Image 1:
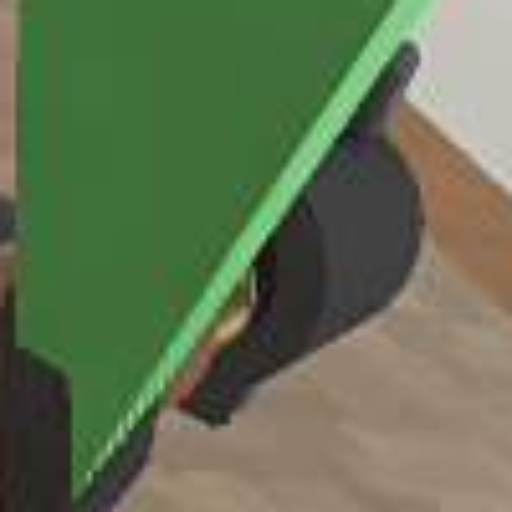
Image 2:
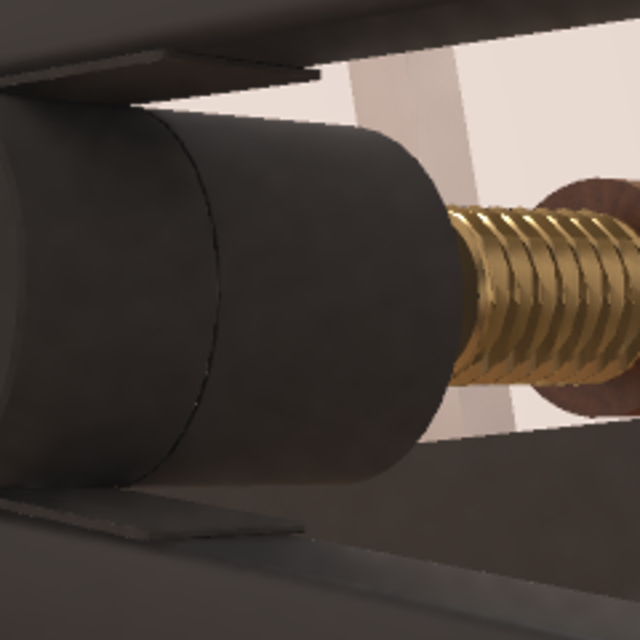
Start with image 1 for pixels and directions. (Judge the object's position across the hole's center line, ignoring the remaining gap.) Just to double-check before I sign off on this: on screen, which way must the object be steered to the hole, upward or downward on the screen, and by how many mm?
Upward, 0.9 mm
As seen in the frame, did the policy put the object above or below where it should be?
Below
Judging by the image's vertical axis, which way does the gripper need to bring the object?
Up
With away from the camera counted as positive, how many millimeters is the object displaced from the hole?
-2.1 mm
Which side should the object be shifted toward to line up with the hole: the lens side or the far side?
the far side
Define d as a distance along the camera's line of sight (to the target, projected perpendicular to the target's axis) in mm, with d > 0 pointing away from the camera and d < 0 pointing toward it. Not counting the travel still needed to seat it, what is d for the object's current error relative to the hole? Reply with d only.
-2.1
